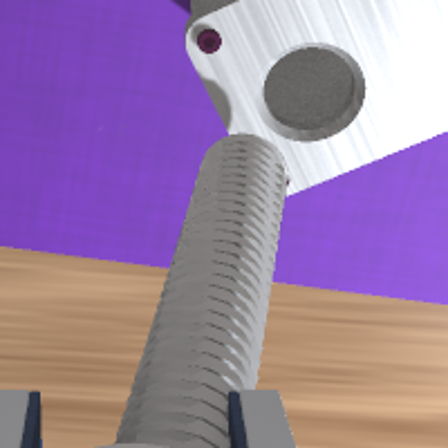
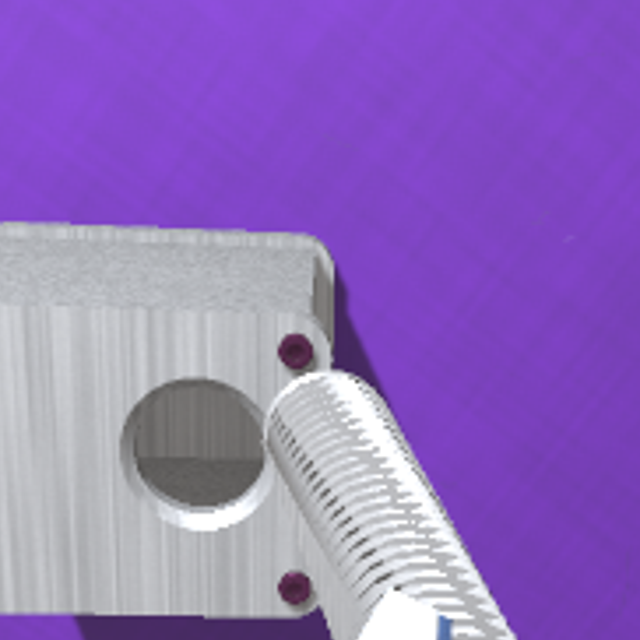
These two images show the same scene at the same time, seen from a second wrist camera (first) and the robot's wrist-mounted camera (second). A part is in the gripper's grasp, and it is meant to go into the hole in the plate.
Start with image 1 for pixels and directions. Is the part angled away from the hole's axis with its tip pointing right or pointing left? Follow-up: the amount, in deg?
Right, 11°
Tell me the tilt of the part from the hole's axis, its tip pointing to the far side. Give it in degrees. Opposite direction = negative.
4
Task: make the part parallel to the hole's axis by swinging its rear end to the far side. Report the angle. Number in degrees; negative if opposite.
4
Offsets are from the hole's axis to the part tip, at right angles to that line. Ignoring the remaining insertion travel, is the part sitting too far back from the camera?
Yes.
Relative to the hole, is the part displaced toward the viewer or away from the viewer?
Away from the viewer
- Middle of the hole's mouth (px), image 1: x=310, y=93
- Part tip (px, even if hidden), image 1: x=244, y=170
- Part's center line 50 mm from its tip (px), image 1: x=215, y=299
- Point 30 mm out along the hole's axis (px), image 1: x=332, y=157
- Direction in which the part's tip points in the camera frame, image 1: [0.20, -0.44, 0.87]
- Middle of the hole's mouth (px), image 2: x=199, y=455
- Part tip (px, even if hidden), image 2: x=325, y=429
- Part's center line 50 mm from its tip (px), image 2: x=389, y=568
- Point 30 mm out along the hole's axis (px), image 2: x=182, y=512
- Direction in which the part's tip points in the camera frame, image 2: [-0.26, -0.48, 0.84]
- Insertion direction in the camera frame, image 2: [-0.09, -0.39, 0.92]
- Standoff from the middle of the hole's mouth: 9 mm
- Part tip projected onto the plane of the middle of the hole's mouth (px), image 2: x=326, y=415
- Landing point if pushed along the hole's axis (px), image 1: x=241, y=152
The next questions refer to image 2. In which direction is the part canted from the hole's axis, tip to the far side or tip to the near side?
Near side
